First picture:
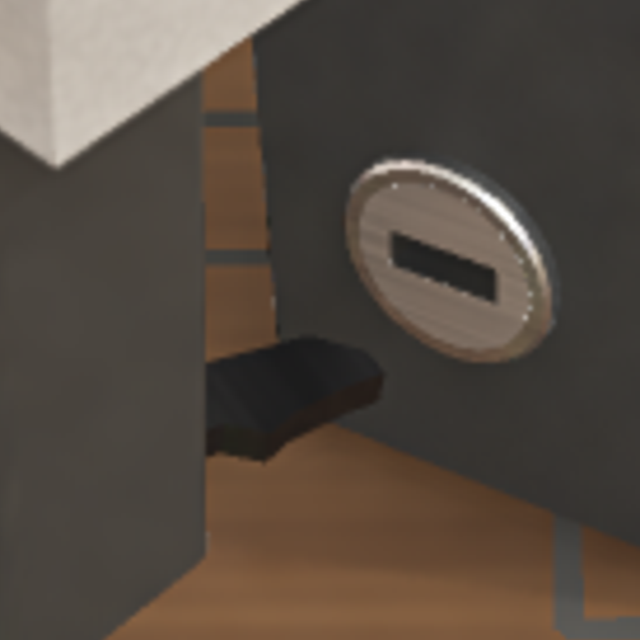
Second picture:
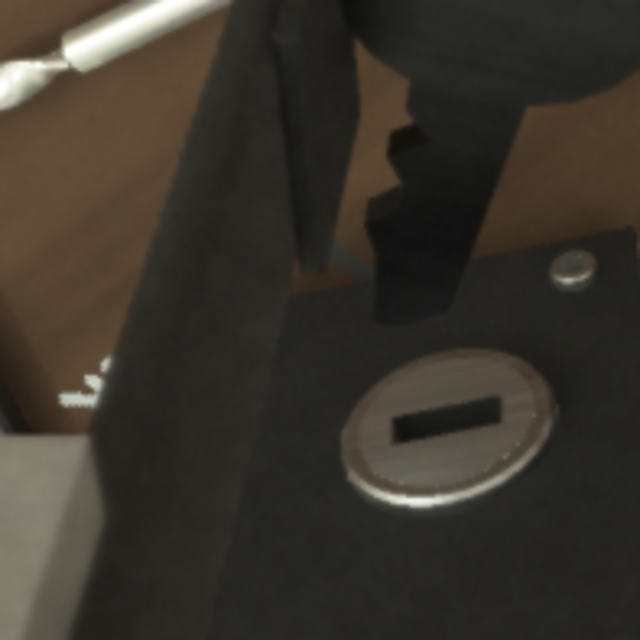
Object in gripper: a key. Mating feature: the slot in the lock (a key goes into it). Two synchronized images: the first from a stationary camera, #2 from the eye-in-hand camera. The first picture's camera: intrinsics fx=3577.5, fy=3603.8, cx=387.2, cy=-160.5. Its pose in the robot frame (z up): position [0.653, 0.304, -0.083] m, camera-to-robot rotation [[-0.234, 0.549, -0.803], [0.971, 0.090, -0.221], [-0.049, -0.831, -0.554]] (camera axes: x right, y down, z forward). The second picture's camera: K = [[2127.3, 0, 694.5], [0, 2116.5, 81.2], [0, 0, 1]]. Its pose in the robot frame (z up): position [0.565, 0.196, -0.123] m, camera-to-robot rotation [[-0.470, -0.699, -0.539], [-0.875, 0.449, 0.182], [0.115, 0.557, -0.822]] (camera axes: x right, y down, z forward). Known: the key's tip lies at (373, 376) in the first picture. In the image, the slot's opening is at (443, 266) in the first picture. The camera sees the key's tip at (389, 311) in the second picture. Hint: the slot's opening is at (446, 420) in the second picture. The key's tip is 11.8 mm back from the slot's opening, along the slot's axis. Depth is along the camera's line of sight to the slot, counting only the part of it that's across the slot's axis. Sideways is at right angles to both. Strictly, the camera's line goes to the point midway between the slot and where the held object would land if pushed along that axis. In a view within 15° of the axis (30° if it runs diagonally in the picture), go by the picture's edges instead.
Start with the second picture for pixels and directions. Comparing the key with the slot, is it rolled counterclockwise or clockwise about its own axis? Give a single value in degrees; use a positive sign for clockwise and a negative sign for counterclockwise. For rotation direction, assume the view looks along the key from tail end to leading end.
6
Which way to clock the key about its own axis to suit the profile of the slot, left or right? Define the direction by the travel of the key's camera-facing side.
right
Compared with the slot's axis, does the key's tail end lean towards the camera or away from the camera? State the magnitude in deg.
18 degrees towards
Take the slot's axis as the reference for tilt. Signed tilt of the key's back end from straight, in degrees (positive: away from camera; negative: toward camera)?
-18°
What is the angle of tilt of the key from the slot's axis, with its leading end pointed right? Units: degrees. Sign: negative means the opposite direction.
-23
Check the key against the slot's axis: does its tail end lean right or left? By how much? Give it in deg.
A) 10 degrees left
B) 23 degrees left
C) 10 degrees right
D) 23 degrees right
D
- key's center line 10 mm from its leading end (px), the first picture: (245, 409)
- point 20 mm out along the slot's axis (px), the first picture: (287, 440)
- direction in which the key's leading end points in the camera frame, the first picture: [0.85, -0.14, 0.51]
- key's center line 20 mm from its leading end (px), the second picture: (450, 136)
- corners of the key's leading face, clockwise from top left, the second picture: (375, 295), (406, 301), (403, 327), (371, 321)
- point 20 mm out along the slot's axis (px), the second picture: (382, 225)
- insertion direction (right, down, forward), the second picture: [0.17, 0.81, 0.57]
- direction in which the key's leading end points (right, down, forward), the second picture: [-0.31, 0.68, 0.67]
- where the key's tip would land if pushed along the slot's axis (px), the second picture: (426, 422)
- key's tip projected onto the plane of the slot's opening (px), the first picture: (462, 275)
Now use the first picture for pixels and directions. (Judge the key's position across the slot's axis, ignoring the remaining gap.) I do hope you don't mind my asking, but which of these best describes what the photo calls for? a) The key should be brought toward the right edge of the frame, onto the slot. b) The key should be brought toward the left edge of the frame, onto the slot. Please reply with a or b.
b
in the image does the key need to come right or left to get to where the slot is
left
